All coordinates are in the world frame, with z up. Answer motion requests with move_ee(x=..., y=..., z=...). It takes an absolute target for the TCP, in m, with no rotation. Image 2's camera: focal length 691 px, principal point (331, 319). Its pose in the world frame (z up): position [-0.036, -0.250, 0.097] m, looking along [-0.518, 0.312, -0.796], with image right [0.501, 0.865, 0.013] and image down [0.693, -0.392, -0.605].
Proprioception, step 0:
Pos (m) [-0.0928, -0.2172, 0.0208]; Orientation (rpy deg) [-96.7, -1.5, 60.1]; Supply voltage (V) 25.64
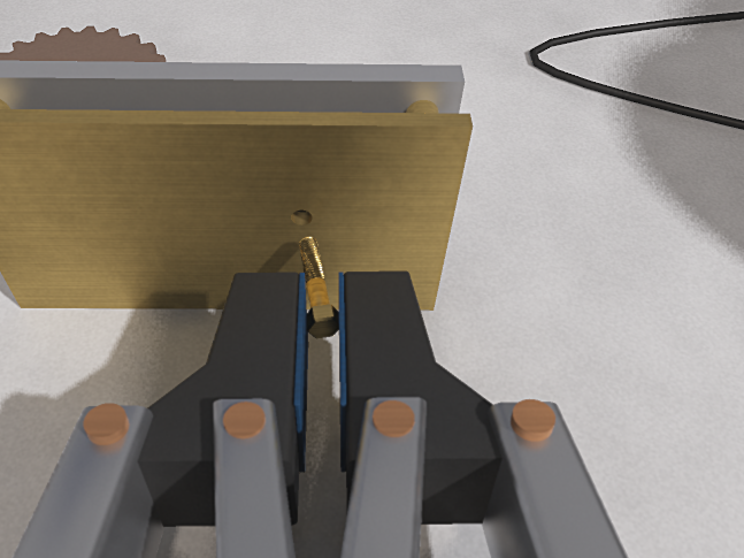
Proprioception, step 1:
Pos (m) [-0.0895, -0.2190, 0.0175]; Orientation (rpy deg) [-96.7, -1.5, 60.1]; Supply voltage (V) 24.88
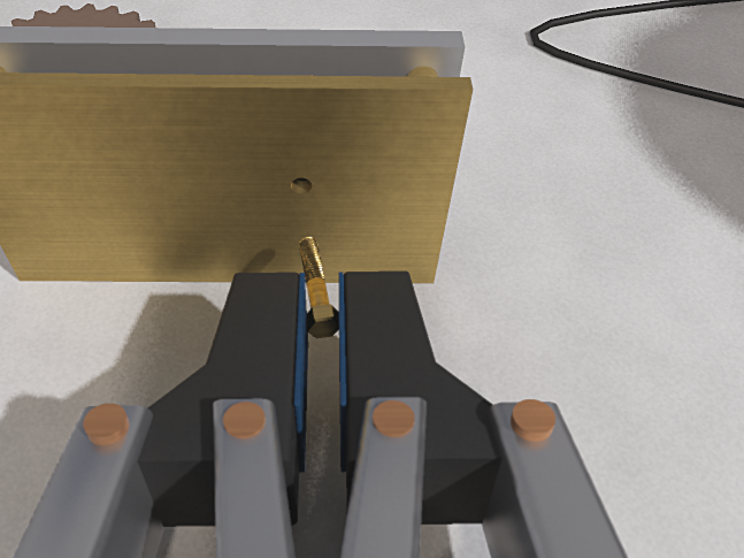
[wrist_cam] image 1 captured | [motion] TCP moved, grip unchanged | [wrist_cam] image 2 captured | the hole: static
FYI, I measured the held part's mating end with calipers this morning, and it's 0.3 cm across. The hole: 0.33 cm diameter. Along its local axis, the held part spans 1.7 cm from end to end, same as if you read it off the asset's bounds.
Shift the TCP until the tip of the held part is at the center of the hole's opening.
move_ee(x=-0.0956, y=-0.2167, z=0.0236)
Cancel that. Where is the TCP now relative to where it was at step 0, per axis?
[0.0033, -0.0018, -0.0033]
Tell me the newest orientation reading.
[-96.7, -1.5, 60.1]
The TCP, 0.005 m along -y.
move_ee(x=-0.0895, y=-0.2240, z=0.0175)
